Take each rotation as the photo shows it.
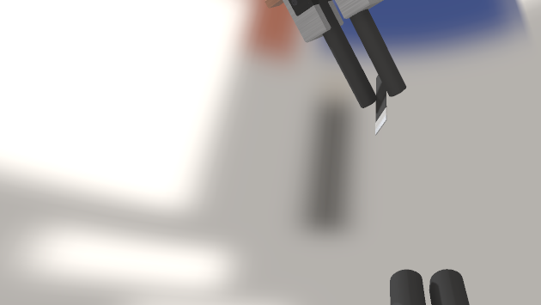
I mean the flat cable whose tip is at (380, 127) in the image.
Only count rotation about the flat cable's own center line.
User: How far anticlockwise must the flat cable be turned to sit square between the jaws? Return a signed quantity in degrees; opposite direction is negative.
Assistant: -31

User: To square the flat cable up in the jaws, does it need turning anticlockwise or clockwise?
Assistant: Clockwise
